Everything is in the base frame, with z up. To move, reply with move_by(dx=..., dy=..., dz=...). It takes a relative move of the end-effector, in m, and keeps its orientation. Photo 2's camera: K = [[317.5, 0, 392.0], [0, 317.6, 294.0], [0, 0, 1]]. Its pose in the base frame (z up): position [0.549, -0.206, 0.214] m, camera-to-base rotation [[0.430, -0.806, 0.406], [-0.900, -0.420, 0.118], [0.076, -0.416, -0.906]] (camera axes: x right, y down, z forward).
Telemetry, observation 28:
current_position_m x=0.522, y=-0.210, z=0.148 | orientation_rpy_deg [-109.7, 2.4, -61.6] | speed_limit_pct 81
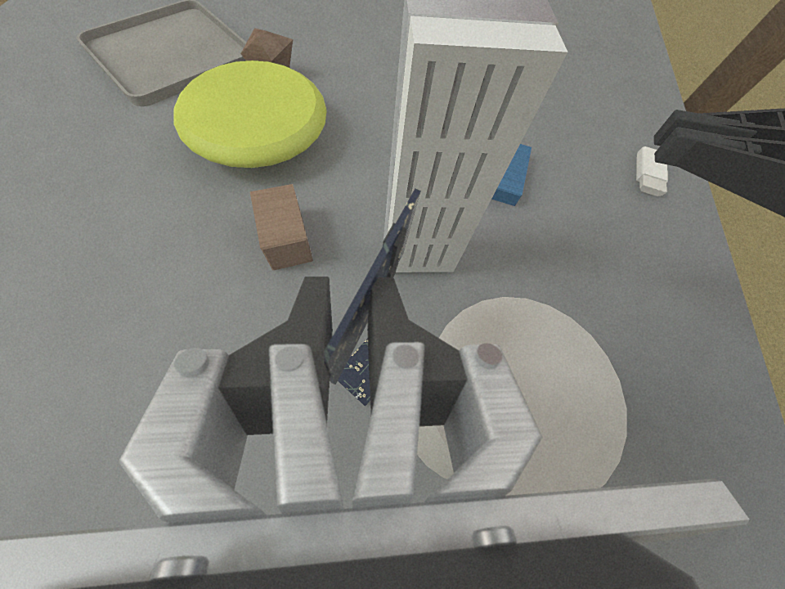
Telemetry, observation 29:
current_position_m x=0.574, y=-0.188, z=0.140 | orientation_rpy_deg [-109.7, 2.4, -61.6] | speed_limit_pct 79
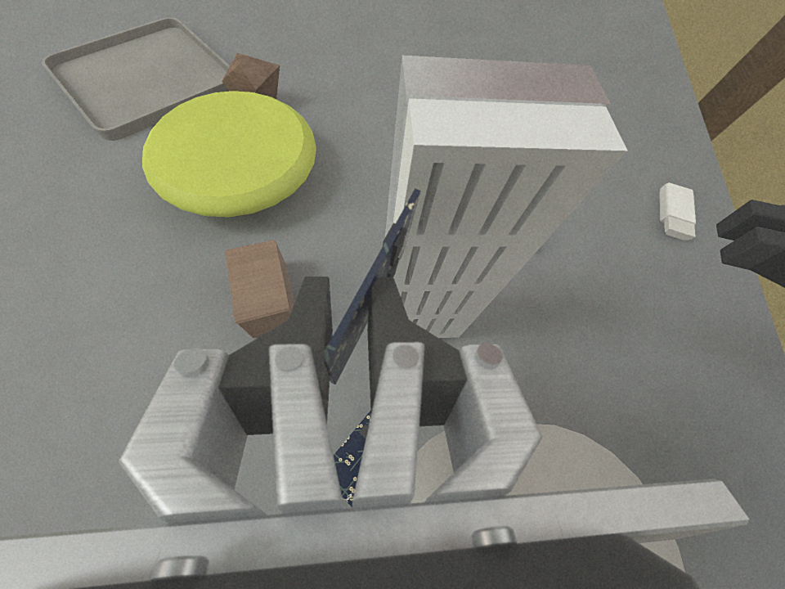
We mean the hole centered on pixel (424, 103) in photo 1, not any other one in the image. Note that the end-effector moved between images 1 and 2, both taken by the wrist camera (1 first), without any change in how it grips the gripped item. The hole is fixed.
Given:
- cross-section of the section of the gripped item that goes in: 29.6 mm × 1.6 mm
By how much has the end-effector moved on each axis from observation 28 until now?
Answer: x=0.052, y=0.022, z=-0.008
